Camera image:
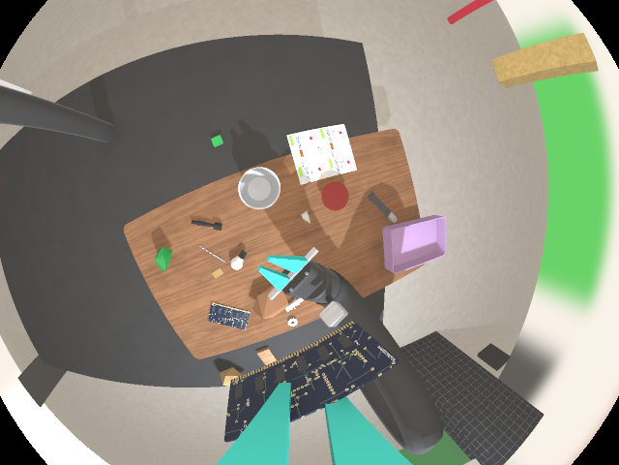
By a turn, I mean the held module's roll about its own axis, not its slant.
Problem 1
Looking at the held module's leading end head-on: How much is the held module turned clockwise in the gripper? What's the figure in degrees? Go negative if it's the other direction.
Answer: +24
